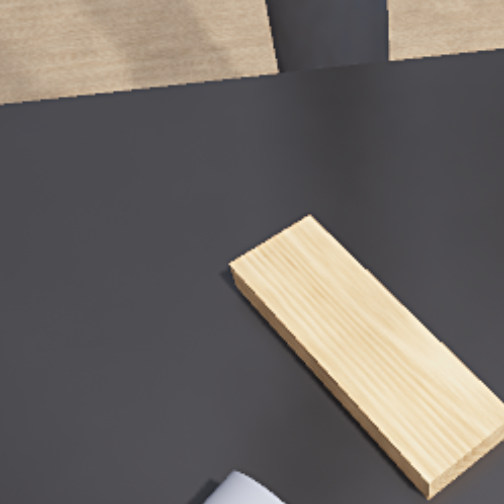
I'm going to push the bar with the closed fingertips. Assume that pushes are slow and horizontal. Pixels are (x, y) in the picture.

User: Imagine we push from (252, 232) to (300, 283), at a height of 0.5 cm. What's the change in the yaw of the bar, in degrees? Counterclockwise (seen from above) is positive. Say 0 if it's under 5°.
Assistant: 0
